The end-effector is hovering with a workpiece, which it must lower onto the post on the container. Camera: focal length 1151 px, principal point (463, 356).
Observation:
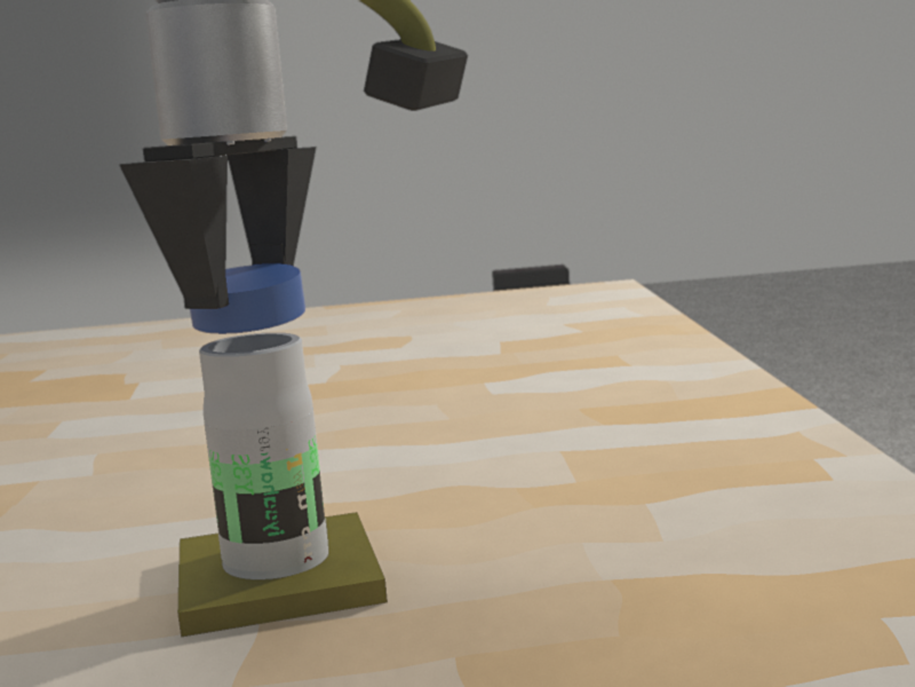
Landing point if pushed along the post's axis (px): (252, 342)
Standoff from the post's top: 12.0 mm

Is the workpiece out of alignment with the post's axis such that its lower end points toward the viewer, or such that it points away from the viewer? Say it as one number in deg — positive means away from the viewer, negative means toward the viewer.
5
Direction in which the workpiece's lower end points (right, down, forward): [0.09, 0.95, 0.31]
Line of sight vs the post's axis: 79°

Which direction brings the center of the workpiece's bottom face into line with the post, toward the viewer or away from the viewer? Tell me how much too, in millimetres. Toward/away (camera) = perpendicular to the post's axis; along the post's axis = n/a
Hard to tell from this view: probably between 4.0 mm toward and 8.0 mm away. I'd look again from closer, or from another side.

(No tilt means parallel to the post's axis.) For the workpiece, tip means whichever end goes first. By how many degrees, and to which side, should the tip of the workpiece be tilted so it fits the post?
2° to the left

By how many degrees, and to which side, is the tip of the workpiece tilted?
2° to the right
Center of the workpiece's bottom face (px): (249, 317)
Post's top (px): (250, 342)
